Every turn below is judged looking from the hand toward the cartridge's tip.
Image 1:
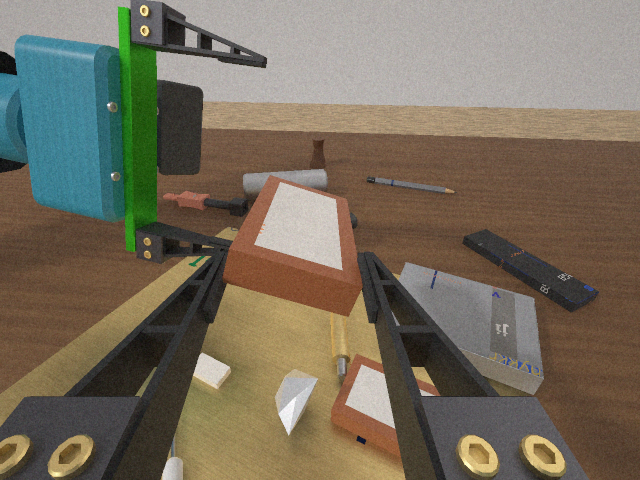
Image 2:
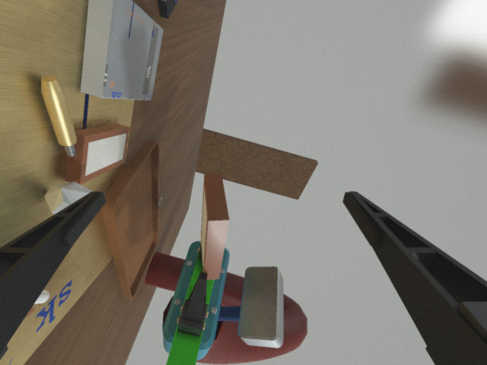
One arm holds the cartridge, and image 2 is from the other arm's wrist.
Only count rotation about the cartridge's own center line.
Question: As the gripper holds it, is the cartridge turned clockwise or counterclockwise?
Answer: Clockwise
